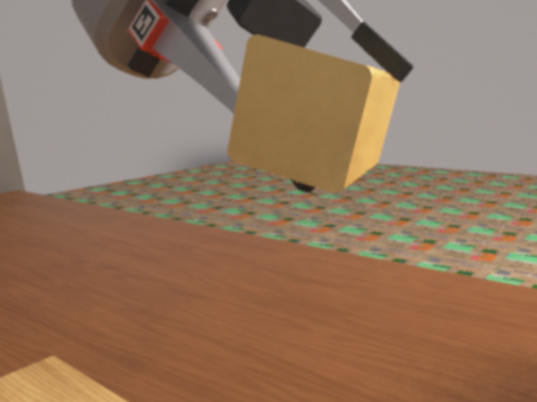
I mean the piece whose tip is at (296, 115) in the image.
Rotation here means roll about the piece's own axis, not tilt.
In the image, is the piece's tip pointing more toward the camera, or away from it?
toward

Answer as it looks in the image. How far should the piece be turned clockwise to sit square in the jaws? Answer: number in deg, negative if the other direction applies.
25

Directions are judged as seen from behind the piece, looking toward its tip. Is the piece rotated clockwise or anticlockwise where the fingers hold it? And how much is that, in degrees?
clockwise, 25 degrees
